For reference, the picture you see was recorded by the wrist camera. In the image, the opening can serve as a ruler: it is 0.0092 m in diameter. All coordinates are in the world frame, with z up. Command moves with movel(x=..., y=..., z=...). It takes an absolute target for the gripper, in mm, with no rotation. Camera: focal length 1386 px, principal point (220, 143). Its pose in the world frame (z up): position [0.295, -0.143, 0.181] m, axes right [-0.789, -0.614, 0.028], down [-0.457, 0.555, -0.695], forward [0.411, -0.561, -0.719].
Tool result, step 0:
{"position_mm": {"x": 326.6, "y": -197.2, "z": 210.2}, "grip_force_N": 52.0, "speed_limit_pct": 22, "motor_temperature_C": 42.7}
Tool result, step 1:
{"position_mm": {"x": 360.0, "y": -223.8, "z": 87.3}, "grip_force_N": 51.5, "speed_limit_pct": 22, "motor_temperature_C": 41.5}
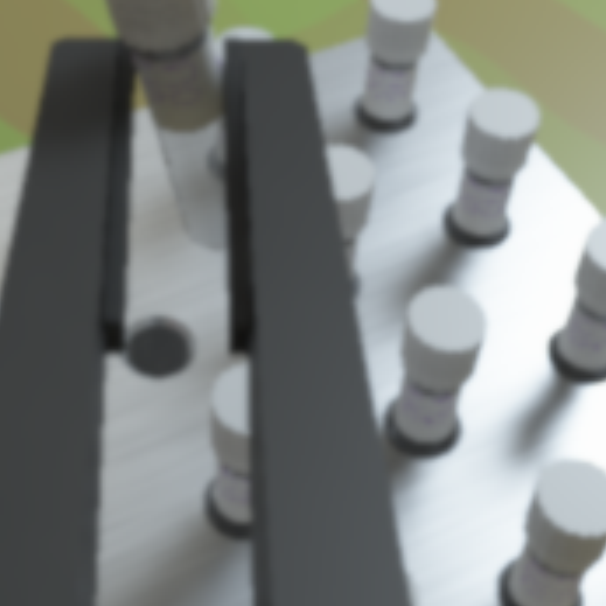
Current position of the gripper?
{"x": 360.0, "y": -223.8, "z": 87.3}
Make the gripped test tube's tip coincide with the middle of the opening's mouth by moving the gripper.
movel(x=373.8, y=-229.1, z=45.7)
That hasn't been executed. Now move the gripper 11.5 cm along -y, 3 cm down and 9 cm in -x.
movel(x=270.0, y=-338.8, z=57.3)
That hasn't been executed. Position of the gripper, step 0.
{"x": 326.6, "y": -197.2, "z": 210.2}
